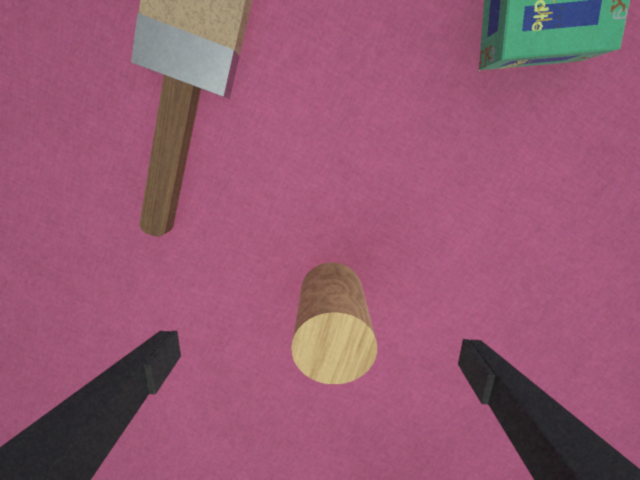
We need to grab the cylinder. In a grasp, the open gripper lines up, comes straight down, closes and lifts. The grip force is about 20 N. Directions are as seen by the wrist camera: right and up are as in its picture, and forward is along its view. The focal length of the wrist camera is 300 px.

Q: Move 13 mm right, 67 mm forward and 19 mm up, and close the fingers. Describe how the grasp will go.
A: The fingers miss it, and close on air.

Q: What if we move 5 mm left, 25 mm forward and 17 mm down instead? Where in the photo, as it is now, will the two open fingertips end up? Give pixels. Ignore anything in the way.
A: [193, 362] and [422, 368]

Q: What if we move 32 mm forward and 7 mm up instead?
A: [210, 305] and [428, 311]

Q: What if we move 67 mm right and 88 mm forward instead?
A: [340, 297] and [498, 302]

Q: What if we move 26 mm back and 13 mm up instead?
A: [138, 328] and [500, 339]

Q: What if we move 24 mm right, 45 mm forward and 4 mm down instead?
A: [265, 320] and [466, 326]

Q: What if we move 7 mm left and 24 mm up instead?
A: [162, 279] and [441, 286]

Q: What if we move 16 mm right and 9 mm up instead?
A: [221, 319] and [501, 327]

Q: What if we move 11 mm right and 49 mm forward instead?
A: [242, 311] and [437, 317]
